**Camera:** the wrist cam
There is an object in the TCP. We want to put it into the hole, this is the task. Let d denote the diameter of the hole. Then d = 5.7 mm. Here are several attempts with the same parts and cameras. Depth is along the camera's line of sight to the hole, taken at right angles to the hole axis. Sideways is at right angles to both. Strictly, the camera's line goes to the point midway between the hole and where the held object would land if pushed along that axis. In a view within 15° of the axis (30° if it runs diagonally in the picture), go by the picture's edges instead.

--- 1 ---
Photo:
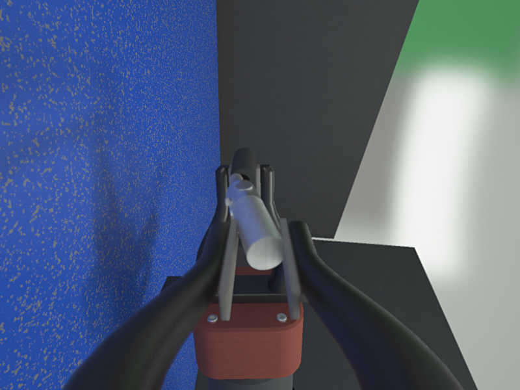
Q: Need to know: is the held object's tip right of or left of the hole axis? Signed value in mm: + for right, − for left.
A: -3.0
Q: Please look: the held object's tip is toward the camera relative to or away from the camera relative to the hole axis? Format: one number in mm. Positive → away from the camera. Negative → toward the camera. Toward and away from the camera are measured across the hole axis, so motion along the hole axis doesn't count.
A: -1.1
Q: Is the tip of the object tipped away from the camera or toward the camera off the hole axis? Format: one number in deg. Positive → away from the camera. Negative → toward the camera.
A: 2.5
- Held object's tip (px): (235, 179)
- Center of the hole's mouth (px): (242, 180)

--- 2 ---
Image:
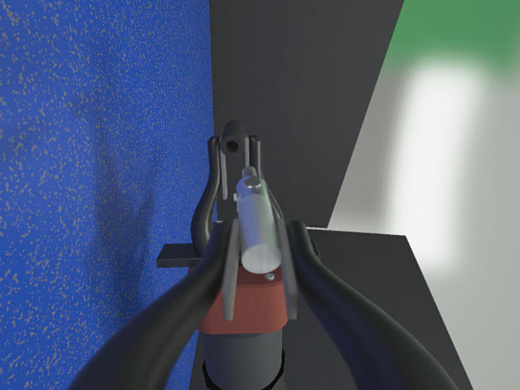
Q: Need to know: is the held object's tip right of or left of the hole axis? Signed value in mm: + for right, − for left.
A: 7.9
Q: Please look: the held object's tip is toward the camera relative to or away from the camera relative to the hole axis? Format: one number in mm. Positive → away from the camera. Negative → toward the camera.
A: 2.2
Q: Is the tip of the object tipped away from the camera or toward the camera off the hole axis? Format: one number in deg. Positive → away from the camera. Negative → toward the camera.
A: -3.5
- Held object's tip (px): (248, 171)
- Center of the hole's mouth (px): (232, 146)

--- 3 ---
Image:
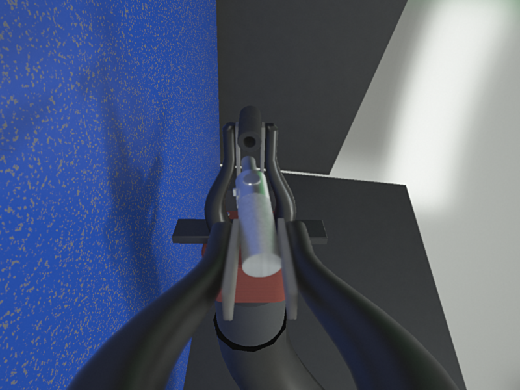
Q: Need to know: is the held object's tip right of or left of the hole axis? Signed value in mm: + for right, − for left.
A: -0.2
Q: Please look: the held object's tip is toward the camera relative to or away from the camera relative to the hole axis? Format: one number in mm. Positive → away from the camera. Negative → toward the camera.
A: -3.4
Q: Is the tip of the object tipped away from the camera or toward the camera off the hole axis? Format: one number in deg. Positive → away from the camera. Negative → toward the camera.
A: 0.1
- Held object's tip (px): (248, 161)
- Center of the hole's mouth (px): (249, 142)

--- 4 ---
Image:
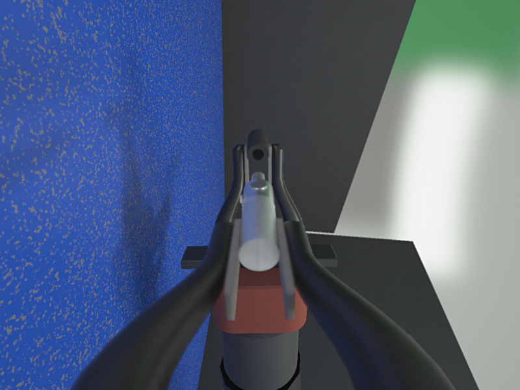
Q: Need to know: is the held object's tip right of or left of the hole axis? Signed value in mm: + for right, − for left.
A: 0.0
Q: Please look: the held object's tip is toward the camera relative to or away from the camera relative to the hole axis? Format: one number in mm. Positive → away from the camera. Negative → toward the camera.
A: 0.0
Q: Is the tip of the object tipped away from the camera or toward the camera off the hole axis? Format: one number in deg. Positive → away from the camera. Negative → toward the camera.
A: 0.0
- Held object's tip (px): (258, 177)
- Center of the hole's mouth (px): (257, 154)

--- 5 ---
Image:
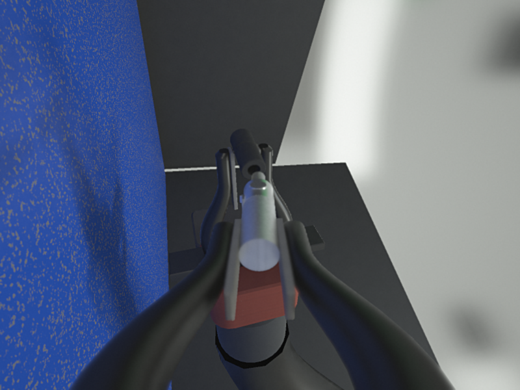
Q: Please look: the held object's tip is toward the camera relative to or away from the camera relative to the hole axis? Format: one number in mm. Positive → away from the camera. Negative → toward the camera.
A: -1.8
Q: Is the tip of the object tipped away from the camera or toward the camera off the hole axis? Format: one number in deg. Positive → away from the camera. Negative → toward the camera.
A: 19.0
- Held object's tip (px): (258, 177)
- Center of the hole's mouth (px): (253, 170)

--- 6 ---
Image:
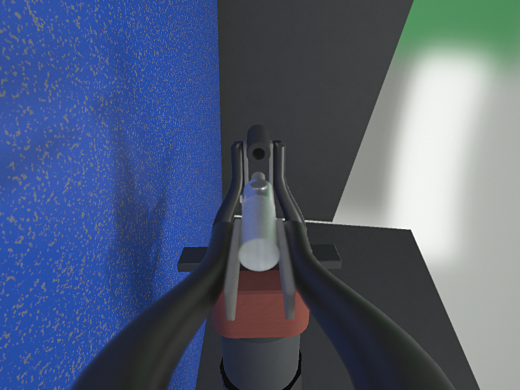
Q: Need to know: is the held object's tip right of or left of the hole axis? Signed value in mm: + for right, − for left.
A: -0.5
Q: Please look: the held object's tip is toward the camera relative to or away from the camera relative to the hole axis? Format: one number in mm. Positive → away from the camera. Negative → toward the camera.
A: 3.3
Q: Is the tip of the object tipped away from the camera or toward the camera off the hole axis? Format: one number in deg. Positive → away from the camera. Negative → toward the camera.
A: 2.6
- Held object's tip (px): (258, 177)
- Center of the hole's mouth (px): (258, 154)

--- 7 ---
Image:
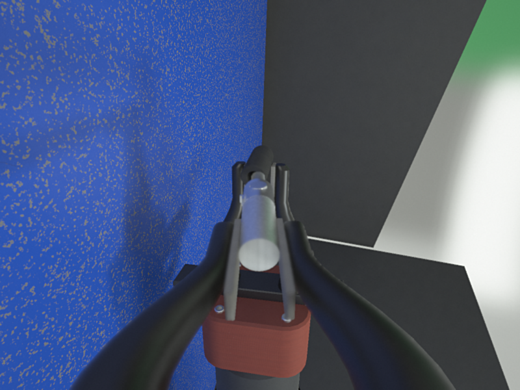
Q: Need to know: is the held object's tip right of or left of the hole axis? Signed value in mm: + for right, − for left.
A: 1.9
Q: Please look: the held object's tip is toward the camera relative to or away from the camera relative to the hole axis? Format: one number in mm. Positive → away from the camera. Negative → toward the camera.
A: -2.3
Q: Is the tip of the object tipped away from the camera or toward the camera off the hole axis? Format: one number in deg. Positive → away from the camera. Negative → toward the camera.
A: 3.4
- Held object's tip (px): (258, 177)
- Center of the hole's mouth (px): (253, 177)
